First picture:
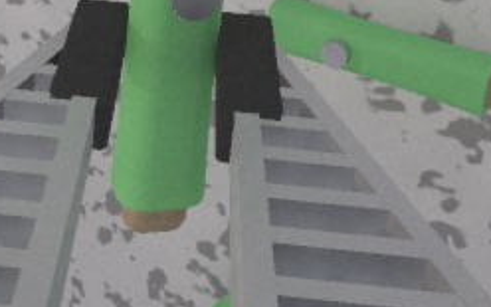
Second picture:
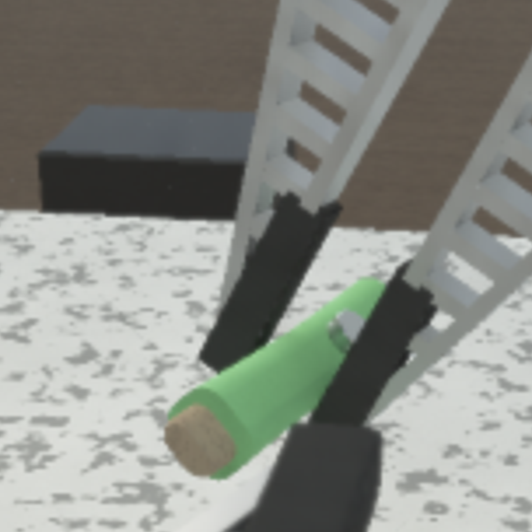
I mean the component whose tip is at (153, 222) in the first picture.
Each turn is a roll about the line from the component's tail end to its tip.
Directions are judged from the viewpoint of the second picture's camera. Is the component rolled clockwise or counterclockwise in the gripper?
Clockwise
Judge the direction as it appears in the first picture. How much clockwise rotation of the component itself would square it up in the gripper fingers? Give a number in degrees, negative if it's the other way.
18
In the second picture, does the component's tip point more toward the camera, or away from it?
Toward
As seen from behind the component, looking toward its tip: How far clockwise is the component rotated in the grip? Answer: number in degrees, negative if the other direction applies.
-18
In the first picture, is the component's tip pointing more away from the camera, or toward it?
Away
